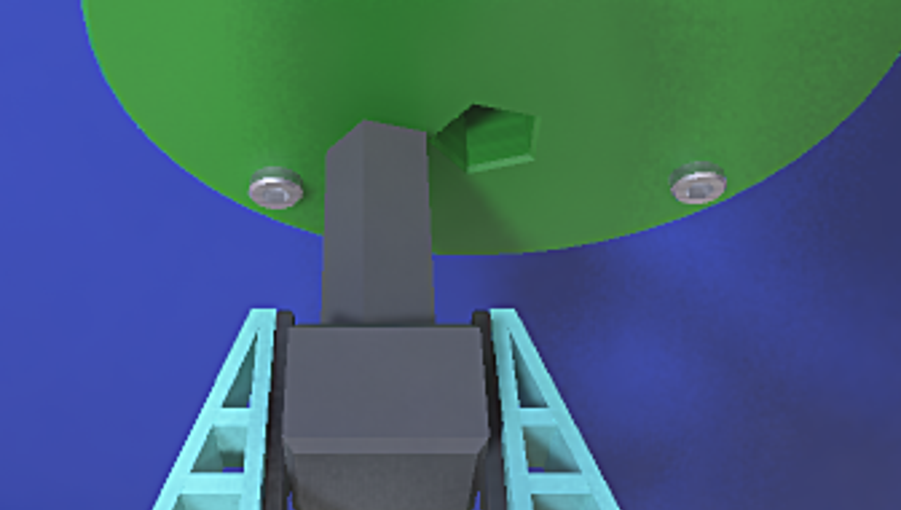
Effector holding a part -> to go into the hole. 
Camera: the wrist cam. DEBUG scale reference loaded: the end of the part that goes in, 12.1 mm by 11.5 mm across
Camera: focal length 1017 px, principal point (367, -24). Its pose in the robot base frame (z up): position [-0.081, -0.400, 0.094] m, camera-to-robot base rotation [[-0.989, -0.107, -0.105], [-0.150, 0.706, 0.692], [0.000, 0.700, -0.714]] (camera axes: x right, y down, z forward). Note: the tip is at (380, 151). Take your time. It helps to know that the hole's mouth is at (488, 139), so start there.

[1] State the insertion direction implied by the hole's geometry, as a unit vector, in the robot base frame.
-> [0.00, 0.00, -1.00]

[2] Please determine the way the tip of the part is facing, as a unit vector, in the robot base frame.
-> [0.00, 0.00, -1.00]

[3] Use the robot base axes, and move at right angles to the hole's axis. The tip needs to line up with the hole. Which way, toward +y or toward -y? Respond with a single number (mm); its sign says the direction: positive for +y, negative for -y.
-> -1.8

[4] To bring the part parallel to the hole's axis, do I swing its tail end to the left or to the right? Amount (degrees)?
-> 0 degrees

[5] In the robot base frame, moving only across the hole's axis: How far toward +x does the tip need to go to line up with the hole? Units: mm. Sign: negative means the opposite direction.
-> -12.7

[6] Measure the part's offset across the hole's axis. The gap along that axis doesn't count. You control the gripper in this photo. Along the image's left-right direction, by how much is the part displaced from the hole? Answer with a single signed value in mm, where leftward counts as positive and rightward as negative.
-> +12.8 mm

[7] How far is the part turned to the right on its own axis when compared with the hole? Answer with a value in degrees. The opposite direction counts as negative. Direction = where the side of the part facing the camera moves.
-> 1
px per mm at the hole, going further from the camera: 5.0
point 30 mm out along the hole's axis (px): (514, 390)
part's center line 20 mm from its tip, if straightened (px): (382, 310)
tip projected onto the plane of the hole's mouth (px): (380, 139)
